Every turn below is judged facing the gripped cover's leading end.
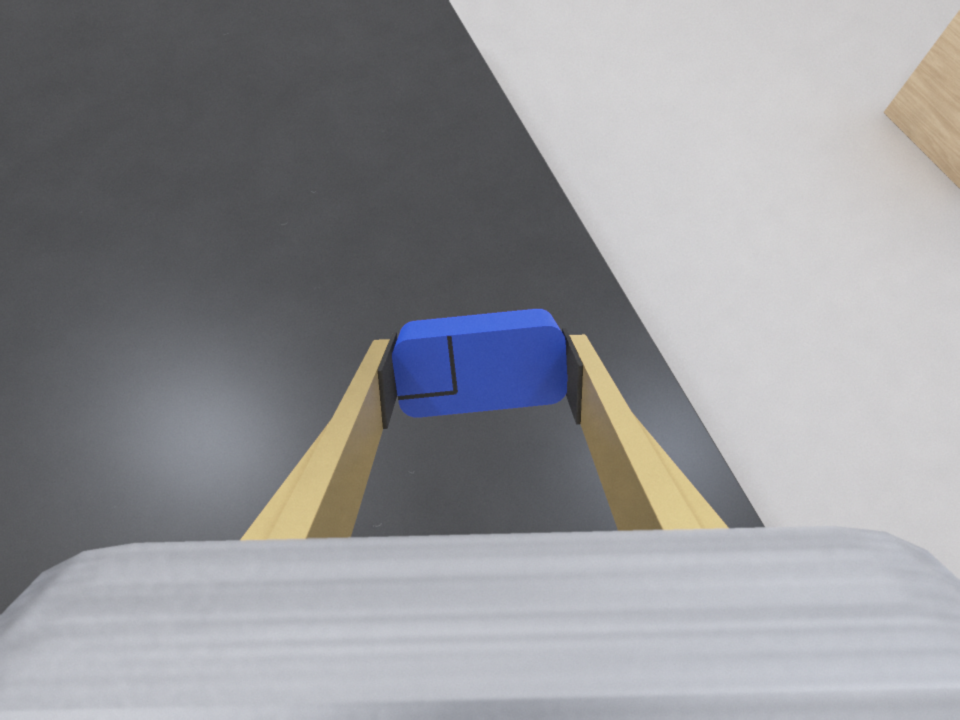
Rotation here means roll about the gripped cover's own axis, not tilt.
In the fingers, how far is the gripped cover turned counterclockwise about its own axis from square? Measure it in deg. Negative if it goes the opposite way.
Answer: -4
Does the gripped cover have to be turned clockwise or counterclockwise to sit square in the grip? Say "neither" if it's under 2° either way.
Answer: counterclockwise
